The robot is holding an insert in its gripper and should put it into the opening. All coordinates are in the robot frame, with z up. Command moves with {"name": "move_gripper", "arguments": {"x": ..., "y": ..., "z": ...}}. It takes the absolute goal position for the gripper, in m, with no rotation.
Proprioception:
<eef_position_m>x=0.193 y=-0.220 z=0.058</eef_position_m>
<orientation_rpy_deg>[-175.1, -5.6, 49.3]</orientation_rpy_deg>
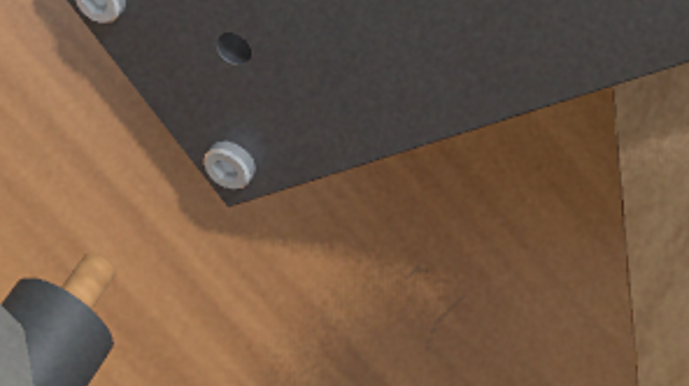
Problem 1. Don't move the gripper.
{"name": "move_gripper", "arguments": {"x": 0.193, "y": -0.220, "z": 0.058}}
